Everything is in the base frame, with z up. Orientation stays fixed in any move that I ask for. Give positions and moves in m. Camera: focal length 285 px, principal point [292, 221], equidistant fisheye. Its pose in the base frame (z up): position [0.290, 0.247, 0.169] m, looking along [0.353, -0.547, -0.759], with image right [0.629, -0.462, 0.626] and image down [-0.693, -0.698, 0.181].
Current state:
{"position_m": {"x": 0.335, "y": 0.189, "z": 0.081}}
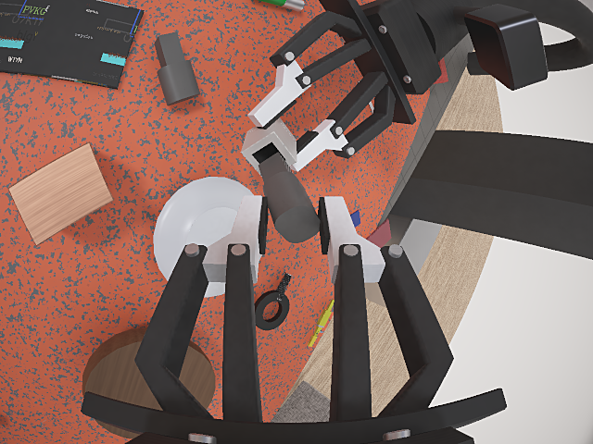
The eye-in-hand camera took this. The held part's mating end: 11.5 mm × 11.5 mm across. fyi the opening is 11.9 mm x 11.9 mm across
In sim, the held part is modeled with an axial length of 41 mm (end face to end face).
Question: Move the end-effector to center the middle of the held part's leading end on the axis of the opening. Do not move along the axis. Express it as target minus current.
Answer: {"x": -0.001, "y": 0.004, "z": 0.000}
